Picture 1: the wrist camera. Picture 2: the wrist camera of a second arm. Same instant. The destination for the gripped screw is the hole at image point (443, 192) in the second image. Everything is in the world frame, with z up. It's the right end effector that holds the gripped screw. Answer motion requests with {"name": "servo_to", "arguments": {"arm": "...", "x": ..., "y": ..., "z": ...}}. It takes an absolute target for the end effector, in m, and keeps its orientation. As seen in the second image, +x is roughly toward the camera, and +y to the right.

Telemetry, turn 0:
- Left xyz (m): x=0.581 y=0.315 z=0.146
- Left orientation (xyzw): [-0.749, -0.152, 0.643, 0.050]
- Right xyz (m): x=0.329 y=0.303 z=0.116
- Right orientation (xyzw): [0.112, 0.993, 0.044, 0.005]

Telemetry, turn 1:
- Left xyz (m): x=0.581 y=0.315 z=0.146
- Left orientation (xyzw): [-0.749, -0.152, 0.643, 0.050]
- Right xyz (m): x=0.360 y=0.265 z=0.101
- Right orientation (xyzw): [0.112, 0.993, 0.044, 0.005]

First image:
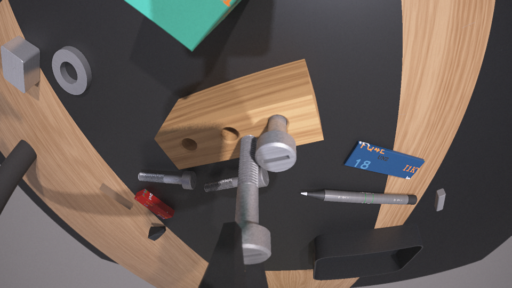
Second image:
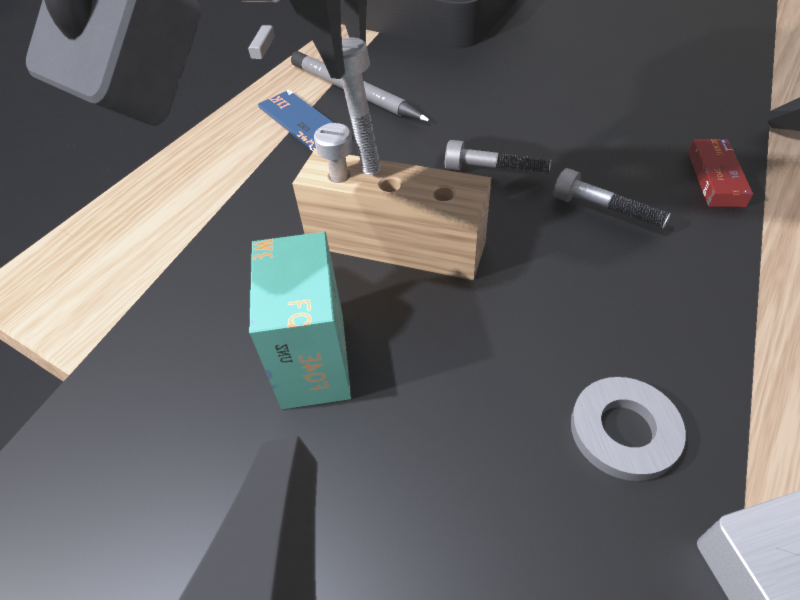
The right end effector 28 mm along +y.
{"name": "servo_to", "arguments": {"arm": "right", "x": 0.360, "y": 0.293, "z": 0.101}}
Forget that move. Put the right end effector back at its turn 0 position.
{"name": "servo_to", "arguments": {"arm": "right", "x": 0.329, "y": 0.303, "z": 0.116}}
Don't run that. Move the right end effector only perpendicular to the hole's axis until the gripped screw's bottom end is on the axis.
{"name": "servo_to", "arguments": {"arm": "right", "x": 0.371, "y": 0.304, "z": 0.101}}
